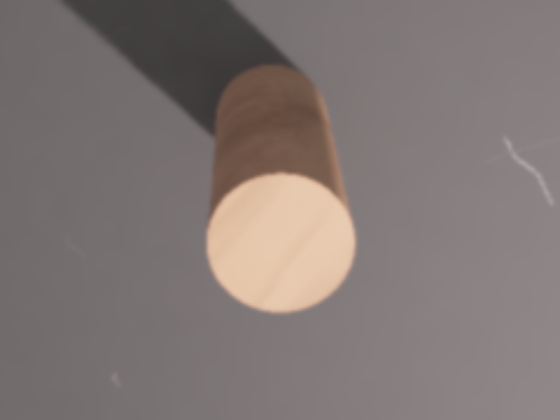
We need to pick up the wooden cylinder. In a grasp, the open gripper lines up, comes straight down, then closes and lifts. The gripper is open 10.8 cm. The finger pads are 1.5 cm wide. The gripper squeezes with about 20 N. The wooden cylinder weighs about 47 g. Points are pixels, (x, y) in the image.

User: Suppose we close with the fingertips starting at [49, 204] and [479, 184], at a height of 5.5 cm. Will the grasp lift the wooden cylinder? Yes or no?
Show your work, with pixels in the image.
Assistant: Way in: clear.
The fingers overlap it by 4.1 cm from their tips.
Width at the pads: 3.2 cm
Once gripped, the pads press on it head-on.
Weight: about 47 g
Center of mass: [275, 172], 0.4 cm horizontally from the middle of where it's gripped
The pads can hold that.
Answer: Yes
